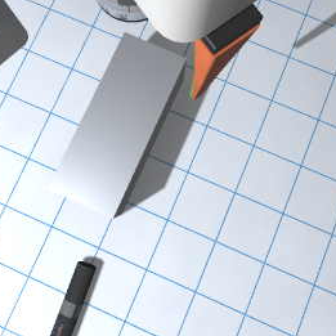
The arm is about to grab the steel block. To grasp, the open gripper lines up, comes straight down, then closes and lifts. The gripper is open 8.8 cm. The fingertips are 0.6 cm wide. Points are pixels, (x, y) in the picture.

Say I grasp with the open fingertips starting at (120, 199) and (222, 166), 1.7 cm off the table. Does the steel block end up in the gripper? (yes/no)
no
